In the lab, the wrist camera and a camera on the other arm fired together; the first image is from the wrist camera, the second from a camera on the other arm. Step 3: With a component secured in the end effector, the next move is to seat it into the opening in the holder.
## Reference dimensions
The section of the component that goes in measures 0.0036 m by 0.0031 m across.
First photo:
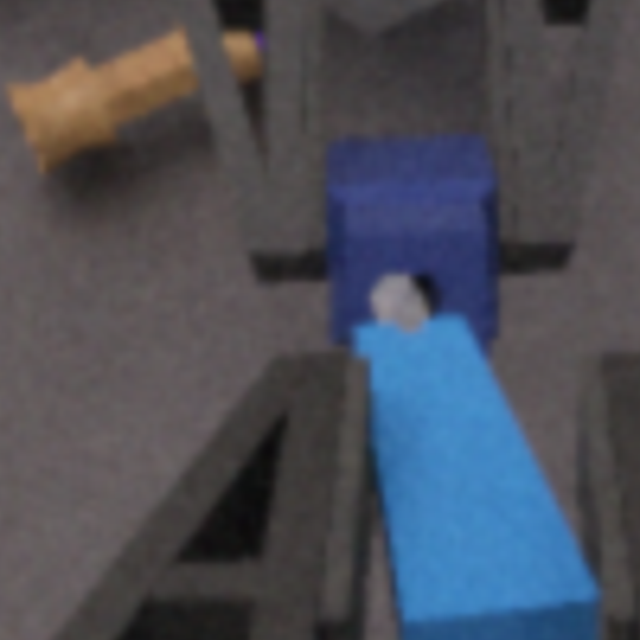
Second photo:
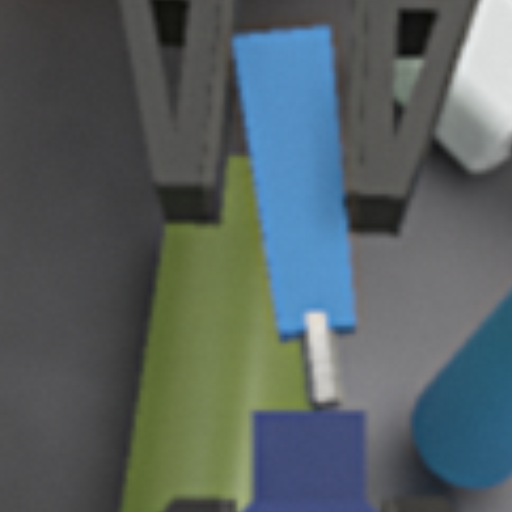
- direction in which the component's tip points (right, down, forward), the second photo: [0.11, 0.90, -0.42]
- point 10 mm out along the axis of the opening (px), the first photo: (422, 340)
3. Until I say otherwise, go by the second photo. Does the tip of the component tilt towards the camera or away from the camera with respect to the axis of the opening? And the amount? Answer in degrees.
towards, 10 deg
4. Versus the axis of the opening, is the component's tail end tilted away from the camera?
yes
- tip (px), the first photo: (395, 293)
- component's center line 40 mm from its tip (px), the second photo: (282, 51)
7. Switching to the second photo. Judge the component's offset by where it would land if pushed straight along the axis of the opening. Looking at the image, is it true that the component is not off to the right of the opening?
No
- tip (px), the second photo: (325, 404)
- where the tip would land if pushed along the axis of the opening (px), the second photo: (325, 414)
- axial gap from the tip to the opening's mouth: 0.9 mm
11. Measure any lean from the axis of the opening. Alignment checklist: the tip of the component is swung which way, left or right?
right
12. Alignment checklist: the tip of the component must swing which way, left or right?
left
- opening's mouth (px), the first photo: (417, 298)
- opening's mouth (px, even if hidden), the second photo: (308, 414)
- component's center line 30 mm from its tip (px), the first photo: (467, 525)
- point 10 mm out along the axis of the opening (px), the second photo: (308, 312)
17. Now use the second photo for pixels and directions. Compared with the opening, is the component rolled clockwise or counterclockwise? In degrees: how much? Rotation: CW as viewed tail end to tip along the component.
Unclear from this view: probably between 14 deg clockwise and 18 deg counterclockwise. I'd look again from closer, or from another side.
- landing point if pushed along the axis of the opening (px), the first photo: (395, 290)
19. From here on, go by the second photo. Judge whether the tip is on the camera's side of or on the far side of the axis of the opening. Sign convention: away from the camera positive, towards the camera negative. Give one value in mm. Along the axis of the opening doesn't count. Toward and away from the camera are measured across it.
-0.6
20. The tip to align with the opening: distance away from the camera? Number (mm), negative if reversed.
0.6
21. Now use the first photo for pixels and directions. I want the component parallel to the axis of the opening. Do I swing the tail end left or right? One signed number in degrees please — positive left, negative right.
6
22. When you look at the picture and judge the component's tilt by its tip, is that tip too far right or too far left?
The tip is too far left.
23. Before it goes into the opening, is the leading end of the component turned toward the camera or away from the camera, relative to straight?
toward
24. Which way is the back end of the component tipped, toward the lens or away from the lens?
Away from the lens
